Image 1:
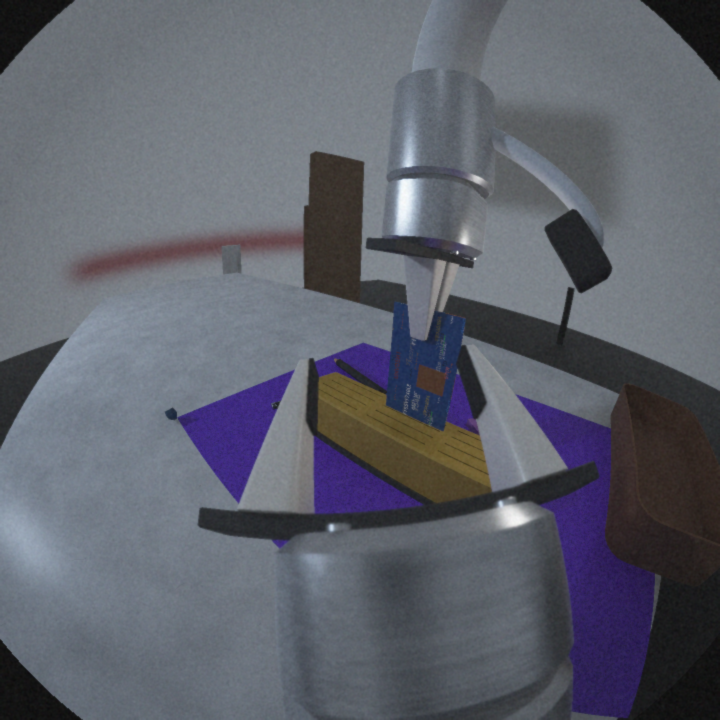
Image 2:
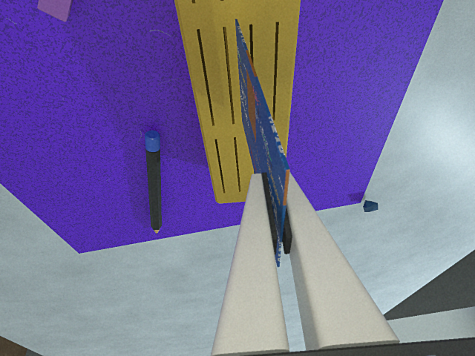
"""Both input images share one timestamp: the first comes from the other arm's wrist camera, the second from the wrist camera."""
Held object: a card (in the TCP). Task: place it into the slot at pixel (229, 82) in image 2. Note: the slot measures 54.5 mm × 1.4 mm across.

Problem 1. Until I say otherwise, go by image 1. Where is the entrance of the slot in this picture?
x=410, y=418
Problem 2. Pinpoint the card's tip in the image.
x=413, y=417
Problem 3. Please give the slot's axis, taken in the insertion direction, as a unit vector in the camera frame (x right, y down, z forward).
[-0.09, 0.94, 0.33]
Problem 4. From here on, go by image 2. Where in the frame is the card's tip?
x=239, y=77
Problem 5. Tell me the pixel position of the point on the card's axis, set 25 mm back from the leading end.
x=248, y=108
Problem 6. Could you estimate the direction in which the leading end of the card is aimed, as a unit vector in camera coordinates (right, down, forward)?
[-0.14, -0.75, 0.64]
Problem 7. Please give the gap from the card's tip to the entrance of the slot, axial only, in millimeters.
5
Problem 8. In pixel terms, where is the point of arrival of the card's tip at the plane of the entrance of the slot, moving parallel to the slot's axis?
x=239, y=72
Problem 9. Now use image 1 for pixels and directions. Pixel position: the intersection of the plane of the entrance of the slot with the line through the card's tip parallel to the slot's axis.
x=412, y=422
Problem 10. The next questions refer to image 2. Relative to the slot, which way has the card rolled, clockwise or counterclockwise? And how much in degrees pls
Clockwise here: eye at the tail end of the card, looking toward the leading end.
0°
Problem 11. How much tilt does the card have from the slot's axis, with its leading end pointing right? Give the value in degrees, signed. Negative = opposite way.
-5
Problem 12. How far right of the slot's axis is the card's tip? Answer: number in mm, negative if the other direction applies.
5
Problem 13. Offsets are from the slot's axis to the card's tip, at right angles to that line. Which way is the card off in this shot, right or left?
It's off to the right.
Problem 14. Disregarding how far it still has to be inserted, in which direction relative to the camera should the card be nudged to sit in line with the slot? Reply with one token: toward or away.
away
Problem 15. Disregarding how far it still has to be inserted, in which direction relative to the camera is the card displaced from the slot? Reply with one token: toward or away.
toward
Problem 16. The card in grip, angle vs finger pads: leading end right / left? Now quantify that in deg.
5° left
